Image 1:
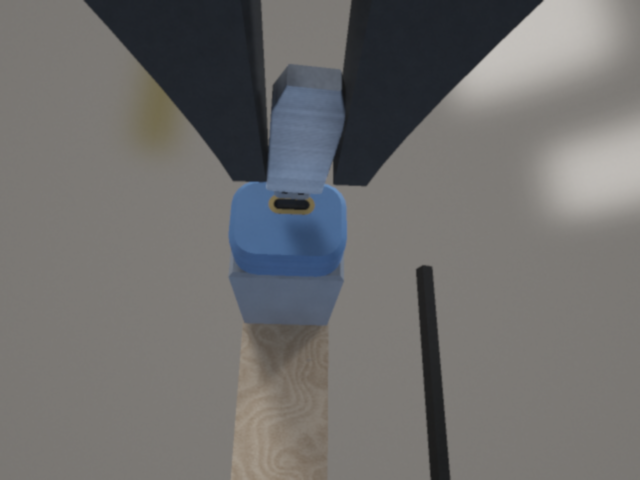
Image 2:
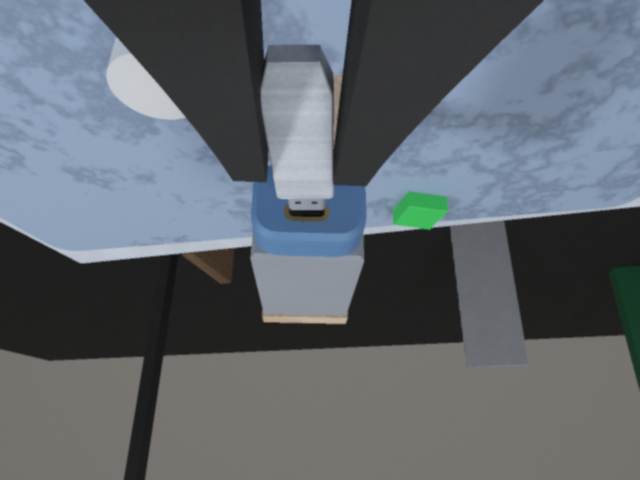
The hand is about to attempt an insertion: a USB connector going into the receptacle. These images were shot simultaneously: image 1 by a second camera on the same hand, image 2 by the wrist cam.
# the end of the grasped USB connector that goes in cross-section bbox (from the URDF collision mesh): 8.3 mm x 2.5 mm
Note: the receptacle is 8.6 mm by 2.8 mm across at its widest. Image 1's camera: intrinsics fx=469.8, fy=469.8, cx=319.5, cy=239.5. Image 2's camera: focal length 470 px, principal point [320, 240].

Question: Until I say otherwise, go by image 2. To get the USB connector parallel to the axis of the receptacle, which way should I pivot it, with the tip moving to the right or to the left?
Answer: left
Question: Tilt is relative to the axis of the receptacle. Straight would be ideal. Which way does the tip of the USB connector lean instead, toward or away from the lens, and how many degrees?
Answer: Toward the lens, 4°
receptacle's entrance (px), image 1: [291, 204]
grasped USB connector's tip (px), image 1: [291, 194]
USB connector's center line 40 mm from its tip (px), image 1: [312, 85]
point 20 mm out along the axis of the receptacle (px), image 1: [293, 158]
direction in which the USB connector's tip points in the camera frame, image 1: [-0.13, 0.32, 0.94]
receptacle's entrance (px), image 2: [306, 211]
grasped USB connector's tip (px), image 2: [307, 206]
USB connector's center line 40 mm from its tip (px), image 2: [294, 63]
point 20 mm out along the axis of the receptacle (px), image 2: [308, 163]
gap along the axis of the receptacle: 4 mm
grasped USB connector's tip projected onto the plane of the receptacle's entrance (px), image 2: [306, 214]
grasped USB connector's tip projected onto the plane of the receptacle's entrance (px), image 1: [291, 202]
